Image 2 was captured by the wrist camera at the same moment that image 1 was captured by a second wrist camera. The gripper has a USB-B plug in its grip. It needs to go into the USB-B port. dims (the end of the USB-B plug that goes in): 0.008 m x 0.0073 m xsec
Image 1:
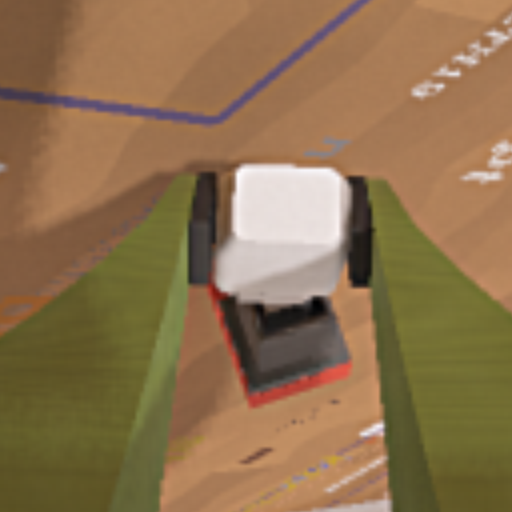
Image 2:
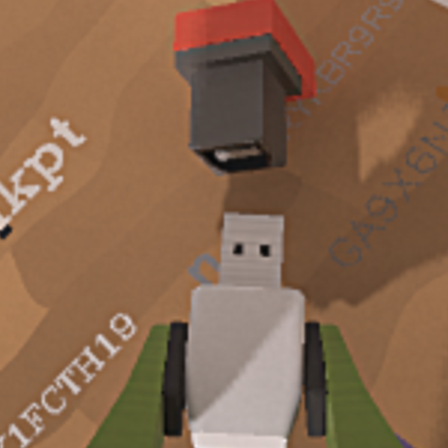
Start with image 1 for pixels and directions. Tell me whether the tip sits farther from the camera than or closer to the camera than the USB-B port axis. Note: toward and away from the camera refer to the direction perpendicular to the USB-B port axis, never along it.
Closer

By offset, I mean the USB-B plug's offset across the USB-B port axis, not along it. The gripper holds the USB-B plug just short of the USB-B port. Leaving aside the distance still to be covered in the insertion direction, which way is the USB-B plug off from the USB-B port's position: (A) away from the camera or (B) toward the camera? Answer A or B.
B

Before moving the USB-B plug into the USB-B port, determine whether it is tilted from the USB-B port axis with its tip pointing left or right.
Left

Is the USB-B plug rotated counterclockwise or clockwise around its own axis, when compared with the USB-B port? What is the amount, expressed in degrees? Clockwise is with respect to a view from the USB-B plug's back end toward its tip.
21 deg clockwise

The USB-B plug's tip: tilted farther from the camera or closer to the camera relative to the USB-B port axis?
Farther

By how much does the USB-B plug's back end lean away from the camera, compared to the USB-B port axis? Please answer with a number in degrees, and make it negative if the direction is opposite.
-7

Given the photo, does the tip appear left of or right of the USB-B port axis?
Left

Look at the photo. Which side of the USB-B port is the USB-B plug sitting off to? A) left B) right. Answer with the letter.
A

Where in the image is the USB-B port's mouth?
(286, 296)

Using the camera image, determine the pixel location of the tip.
(270, 275)

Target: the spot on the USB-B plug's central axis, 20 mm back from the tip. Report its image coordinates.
(280, 234)

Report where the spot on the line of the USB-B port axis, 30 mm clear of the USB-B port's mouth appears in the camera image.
(292, 207)

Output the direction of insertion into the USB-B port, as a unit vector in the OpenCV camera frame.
[-0.04, 0.40, 0.92]

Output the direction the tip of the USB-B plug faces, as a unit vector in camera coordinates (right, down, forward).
[-0.08, 0.28, 0.96]

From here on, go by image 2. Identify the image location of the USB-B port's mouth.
(238, 158)

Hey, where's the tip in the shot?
(253, 226)

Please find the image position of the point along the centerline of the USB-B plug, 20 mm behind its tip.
(245, 356)

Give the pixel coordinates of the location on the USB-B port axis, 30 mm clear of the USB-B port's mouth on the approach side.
(235, 356)

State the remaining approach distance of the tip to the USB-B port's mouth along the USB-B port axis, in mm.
11.1 mm

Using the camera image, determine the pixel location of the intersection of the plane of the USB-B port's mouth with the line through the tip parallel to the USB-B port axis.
(254, 155)

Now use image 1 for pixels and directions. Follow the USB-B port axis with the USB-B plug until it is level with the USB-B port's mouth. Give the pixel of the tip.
(269, 305)

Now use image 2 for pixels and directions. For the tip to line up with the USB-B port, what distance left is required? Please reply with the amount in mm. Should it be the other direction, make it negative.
+2.3
